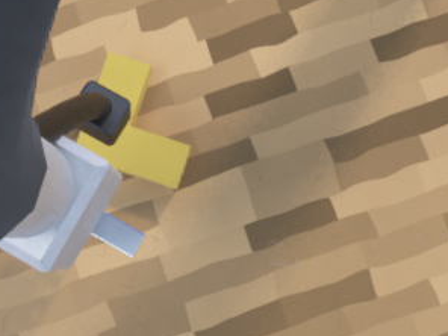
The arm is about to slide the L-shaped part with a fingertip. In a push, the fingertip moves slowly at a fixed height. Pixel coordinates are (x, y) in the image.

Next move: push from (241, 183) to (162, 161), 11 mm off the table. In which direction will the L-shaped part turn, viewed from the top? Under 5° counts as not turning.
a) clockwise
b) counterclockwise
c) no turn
a

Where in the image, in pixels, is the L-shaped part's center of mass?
(128, 128)

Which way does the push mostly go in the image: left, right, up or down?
left
